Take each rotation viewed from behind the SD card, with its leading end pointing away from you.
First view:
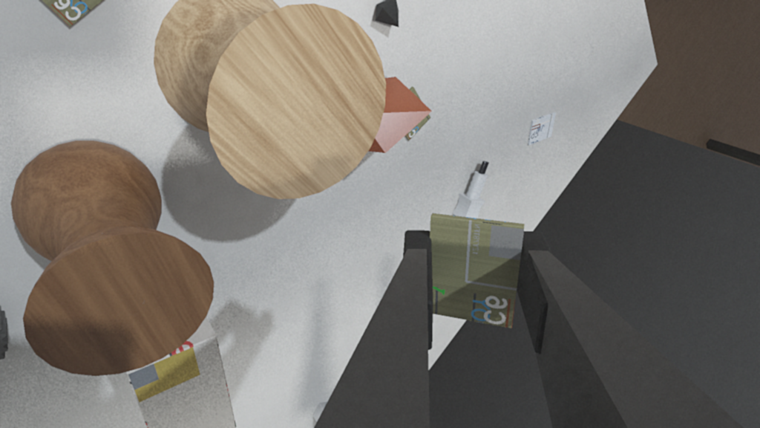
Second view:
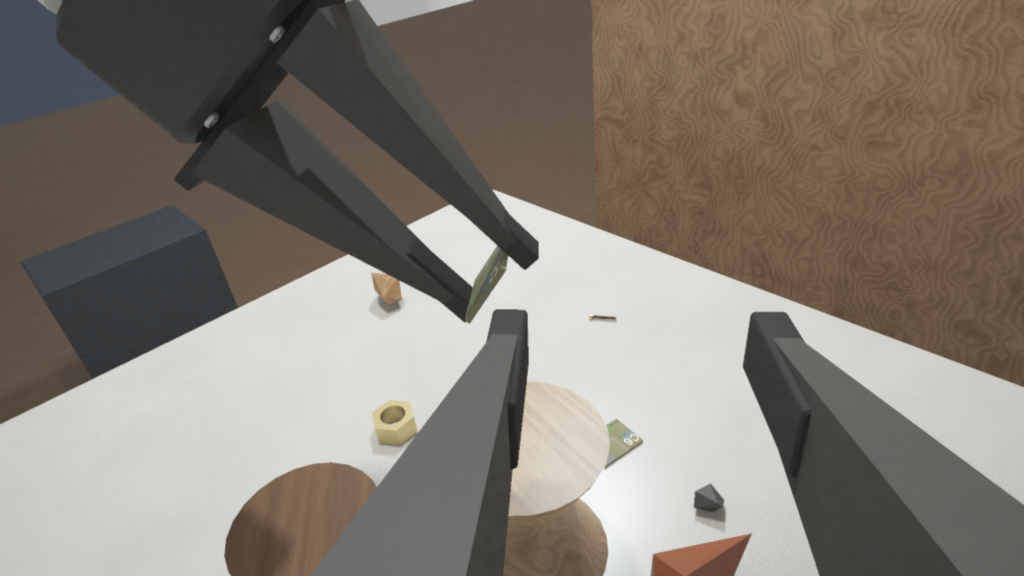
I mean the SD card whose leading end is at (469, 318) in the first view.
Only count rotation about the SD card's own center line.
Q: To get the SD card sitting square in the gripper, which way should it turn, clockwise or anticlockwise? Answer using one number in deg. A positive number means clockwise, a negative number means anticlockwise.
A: -13
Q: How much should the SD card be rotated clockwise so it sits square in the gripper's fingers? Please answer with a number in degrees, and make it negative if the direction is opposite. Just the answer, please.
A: -13
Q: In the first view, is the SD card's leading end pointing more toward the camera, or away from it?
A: away
